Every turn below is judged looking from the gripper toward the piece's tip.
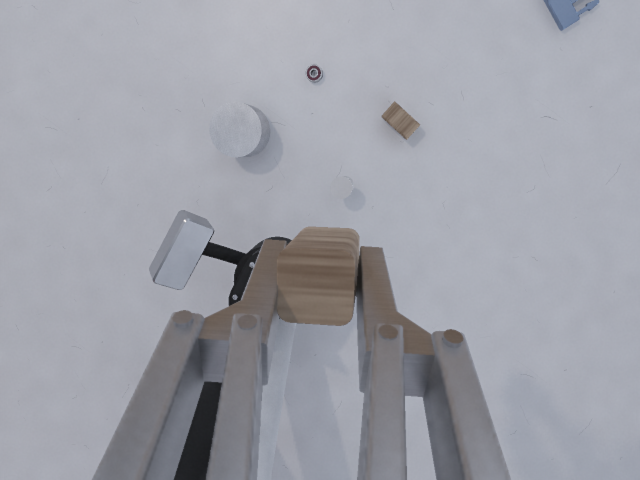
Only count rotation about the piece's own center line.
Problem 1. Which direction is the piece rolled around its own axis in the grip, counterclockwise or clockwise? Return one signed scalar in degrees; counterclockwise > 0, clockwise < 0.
3
